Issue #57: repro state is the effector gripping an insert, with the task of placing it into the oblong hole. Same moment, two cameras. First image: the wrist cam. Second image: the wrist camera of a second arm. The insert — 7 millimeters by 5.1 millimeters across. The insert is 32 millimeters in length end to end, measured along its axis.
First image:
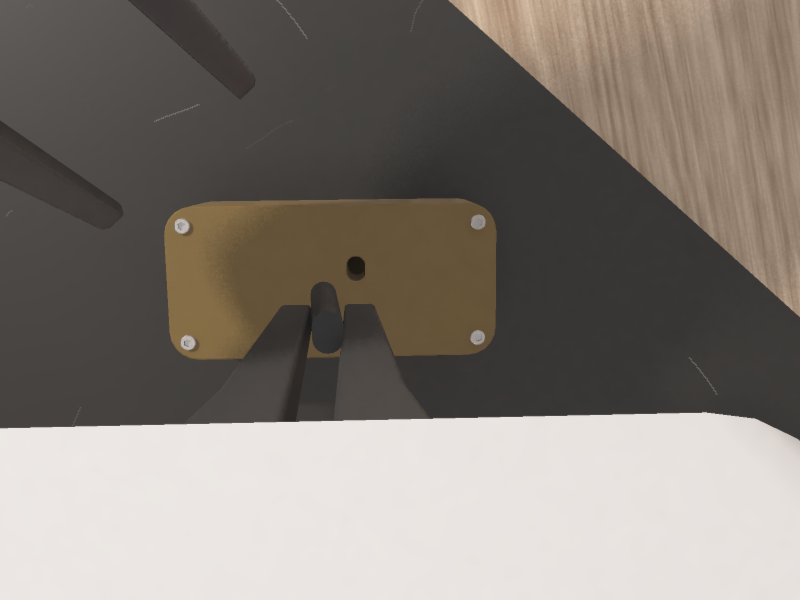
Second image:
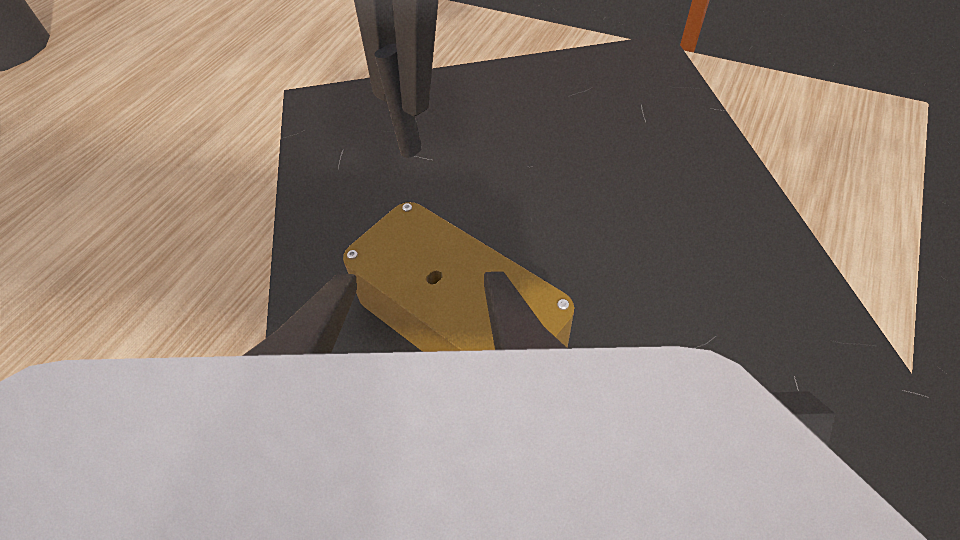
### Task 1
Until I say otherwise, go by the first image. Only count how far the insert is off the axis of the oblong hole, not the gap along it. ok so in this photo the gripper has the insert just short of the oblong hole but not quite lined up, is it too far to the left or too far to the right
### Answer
too far to the left

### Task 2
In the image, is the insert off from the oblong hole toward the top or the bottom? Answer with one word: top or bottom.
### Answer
top

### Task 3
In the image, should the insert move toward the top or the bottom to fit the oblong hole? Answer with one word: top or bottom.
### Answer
bottom

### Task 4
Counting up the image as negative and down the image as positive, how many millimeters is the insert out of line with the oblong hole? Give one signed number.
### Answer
-3.6 mm

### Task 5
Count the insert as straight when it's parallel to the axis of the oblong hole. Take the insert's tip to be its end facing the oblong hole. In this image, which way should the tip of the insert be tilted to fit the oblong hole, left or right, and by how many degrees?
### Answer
Right, 4 degrees

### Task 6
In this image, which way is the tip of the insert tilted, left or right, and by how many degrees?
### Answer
Left, 4 degrees

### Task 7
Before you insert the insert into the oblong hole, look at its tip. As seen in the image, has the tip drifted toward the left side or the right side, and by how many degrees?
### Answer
The left side, 4 degrees
